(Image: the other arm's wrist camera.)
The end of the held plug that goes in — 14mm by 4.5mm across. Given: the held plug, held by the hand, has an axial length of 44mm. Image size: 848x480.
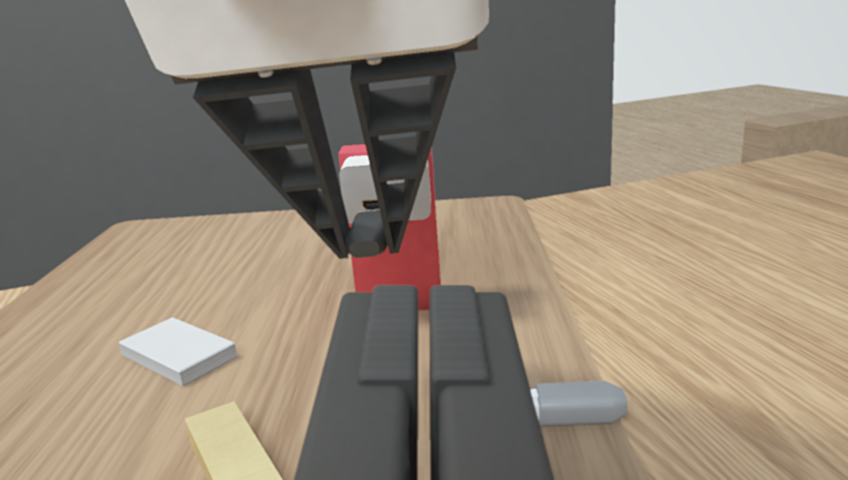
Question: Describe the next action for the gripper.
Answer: Roll the held plug 2.3 degrees clockwise, as seen from its rear end. Then guide it straight in.
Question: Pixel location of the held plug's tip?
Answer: (375, 214)
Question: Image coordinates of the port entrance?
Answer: (377, 204)
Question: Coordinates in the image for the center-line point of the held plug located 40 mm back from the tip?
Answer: (365, 245)
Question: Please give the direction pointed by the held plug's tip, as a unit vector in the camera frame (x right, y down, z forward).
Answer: [0.03, -0.35, 0.94]
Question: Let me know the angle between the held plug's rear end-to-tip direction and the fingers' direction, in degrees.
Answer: 63.9 degrees
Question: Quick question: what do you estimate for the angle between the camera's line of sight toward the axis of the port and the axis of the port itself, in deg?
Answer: 18.1 degrees
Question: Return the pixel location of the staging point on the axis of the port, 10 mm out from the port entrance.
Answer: (375, 211)
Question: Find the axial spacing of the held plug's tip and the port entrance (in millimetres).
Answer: 14.6 mm
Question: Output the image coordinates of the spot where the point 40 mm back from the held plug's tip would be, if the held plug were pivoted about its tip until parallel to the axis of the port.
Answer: (367, 245)
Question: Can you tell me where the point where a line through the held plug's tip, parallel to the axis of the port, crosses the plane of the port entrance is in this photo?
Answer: (377, 204)
